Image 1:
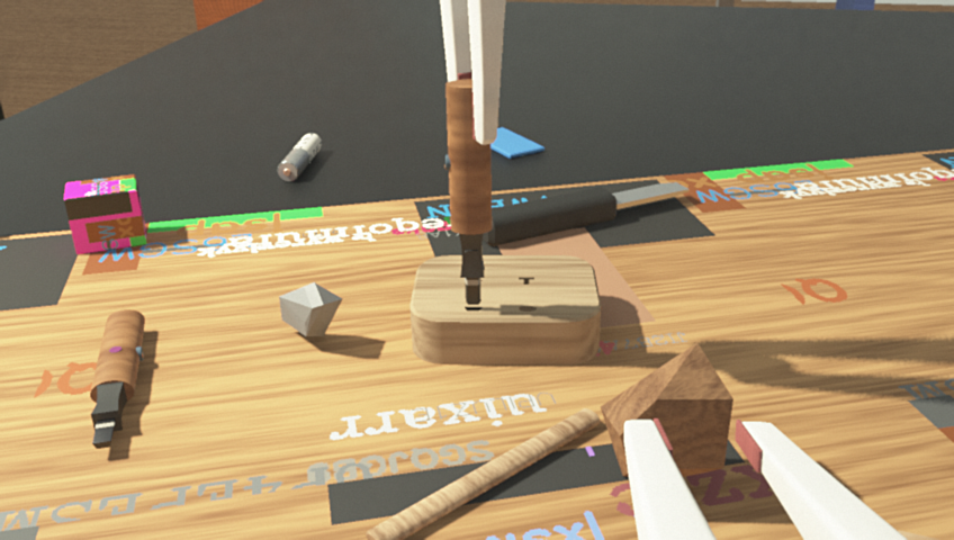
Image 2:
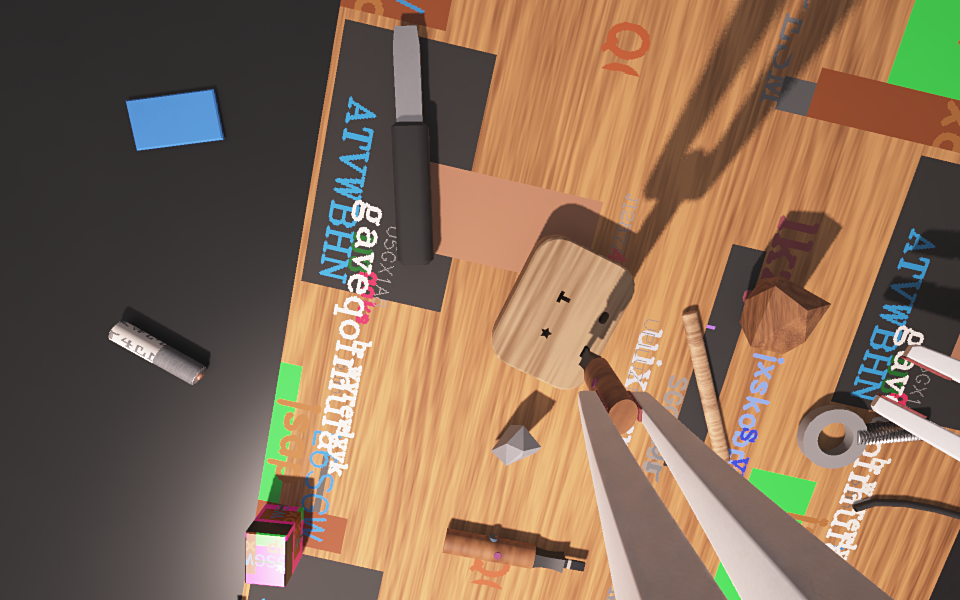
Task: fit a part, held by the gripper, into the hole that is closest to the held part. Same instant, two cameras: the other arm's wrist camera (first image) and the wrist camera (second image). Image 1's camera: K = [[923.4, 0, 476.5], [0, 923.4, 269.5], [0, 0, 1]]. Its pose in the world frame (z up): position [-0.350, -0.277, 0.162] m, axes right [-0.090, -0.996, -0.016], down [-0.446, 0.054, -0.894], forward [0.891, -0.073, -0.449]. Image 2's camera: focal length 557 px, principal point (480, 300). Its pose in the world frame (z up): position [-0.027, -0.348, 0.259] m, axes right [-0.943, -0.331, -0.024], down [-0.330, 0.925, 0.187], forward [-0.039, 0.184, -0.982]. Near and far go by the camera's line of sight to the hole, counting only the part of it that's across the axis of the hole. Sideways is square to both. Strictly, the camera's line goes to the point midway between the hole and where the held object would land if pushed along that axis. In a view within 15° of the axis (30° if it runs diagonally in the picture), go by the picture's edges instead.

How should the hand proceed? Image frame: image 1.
It's lined up and straight, so push it straight in.
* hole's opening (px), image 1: (473, 308)
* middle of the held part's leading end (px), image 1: (473, 303)
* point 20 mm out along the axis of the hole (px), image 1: (472, 252)
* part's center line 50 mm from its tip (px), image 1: (469, 156)
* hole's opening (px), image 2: (585, 352)
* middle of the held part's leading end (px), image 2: (585, 353)
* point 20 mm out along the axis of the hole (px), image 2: (592, 365)
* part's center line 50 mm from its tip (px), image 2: (608, 393)
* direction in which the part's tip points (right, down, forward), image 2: [0.03, -0.19, 0.98]
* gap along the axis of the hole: 0.0020 m
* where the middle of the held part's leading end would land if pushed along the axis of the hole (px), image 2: (585, 352)
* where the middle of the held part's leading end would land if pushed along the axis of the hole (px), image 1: (473, 308)
